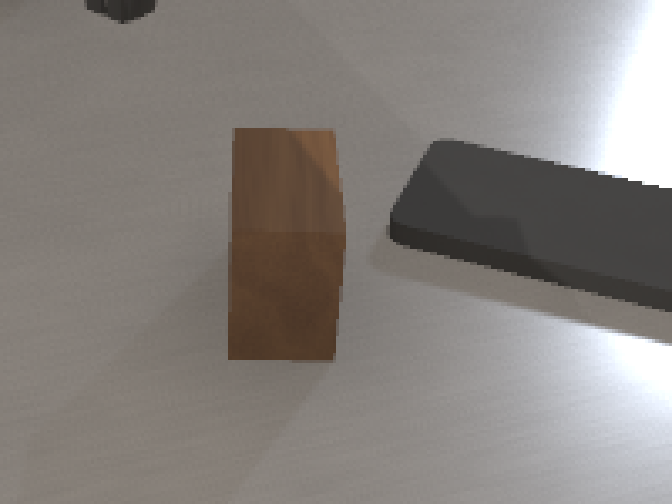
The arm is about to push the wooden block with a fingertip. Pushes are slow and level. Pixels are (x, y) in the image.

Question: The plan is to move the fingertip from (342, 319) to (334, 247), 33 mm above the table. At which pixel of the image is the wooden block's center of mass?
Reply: (282, 241)

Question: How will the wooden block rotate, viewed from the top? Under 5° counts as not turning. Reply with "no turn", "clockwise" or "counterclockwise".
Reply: counterclockwise
